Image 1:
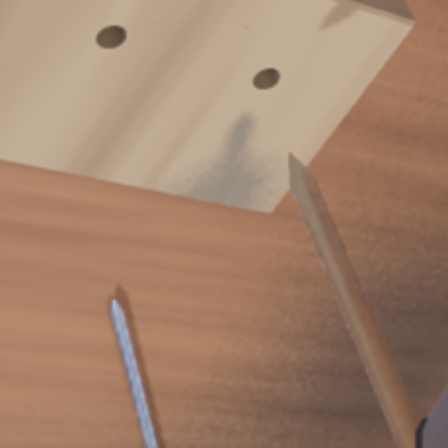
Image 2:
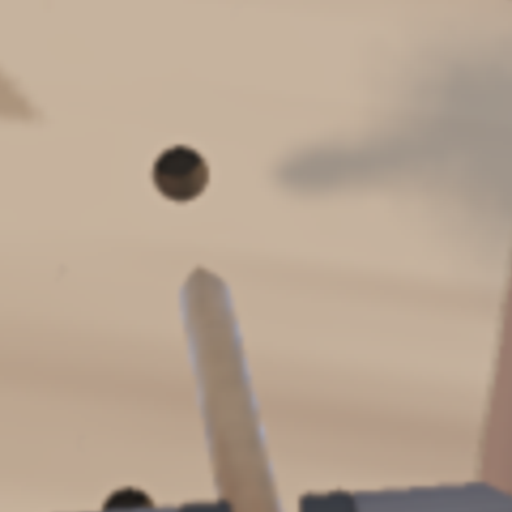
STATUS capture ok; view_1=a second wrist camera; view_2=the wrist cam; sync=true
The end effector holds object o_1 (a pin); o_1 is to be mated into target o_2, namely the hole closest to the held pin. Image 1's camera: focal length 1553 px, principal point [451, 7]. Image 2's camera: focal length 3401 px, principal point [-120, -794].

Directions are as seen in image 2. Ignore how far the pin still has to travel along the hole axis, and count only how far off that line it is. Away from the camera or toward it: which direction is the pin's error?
Away from the camera.

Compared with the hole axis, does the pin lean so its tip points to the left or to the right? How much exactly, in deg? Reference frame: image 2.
0°

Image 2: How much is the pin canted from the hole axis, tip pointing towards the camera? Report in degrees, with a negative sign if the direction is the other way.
0
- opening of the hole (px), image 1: [266, 79]
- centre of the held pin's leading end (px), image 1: [290, 153]
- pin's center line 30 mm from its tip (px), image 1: [407, 430]
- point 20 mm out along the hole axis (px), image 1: [335, 235]
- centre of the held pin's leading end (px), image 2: [198, 269]
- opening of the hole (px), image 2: [180, 174]
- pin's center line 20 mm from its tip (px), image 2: [240, 459]
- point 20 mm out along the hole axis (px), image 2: [214, 336]
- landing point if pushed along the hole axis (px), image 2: [182, 192]
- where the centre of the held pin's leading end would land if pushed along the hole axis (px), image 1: [257, 78]

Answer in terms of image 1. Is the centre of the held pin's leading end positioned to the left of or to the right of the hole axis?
left

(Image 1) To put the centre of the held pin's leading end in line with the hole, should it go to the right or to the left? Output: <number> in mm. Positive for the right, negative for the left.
0.7
